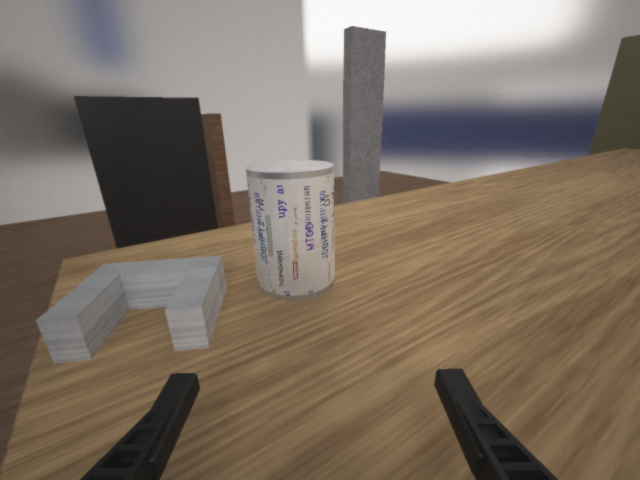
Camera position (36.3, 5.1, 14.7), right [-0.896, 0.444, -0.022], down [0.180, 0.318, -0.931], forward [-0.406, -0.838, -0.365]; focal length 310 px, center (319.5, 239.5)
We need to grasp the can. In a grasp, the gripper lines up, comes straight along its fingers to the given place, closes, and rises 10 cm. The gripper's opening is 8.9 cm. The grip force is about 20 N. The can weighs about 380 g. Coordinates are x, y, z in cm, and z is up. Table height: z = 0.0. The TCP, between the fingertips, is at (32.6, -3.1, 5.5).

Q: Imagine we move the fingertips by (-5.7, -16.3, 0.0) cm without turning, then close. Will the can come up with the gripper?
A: Yes
